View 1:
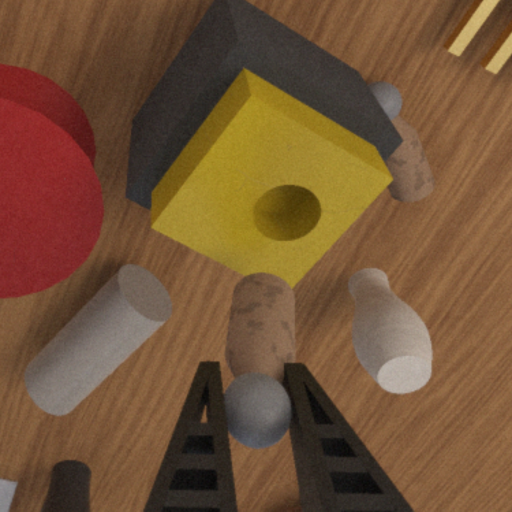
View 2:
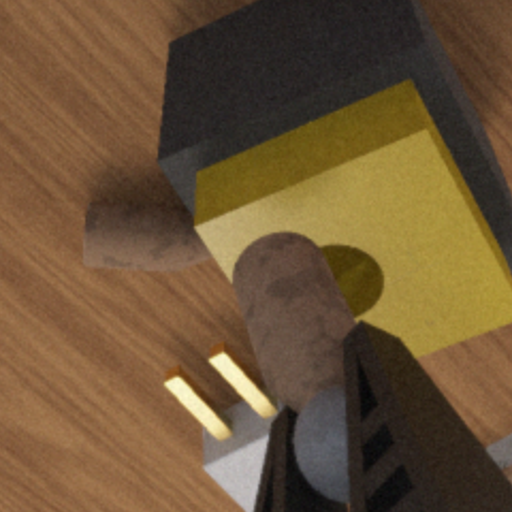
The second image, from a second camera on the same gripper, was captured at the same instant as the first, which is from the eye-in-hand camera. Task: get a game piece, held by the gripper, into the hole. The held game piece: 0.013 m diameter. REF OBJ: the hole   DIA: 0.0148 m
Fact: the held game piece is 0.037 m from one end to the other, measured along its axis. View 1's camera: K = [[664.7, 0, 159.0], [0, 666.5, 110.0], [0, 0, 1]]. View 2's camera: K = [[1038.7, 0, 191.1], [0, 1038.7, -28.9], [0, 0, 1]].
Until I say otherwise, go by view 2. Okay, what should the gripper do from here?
Tilt the game piece's back end 12° to the left and 4° further from the camera, pivoting on its leading end. Move the game piece 8 mm to the right and 13 mm further from the camera. Then slide it straight in.
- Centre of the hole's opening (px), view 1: [286, 213]
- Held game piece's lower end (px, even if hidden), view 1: [263, 297]
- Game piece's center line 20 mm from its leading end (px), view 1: [259, 362]
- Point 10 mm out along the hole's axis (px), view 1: [295, 242]
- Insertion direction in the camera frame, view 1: [0.01, -0.45, 0.89]
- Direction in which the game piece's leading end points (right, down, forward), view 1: [0.18, -0.34, 0.92]
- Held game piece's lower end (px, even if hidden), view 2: [278, 270]
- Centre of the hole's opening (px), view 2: [334, 284]
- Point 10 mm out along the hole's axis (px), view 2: [341, 332]
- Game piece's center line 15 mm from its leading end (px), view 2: [307, 343]
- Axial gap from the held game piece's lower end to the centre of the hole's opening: 11 mm
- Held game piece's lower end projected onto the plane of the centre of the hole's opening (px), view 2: [274, 220]
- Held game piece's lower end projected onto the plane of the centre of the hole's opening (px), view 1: [257, 263]
